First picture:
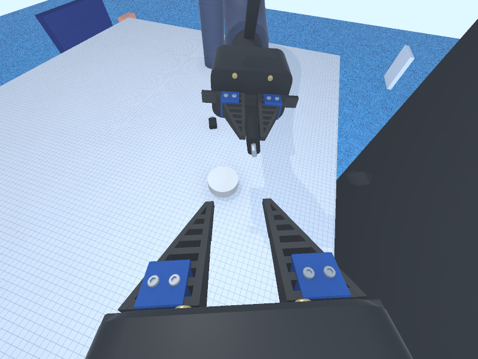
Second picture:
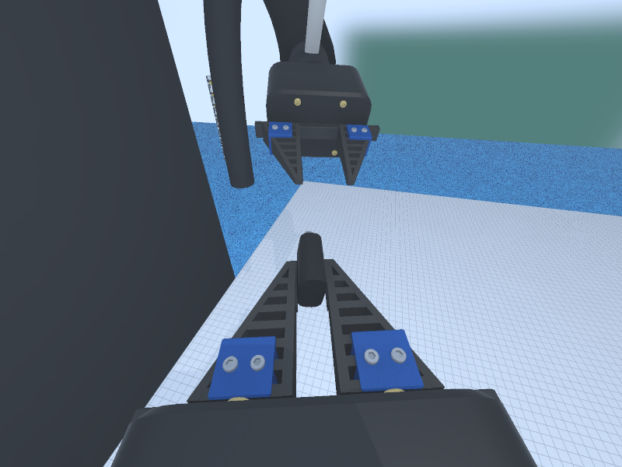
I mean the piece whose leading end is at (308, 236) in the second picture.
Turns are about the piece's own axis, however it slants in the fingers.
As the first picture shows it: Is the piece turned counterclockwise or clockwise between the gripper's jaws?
counterclockwise
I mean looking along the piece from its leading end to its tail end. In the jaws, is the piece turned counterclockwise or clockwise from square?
counterclockwise
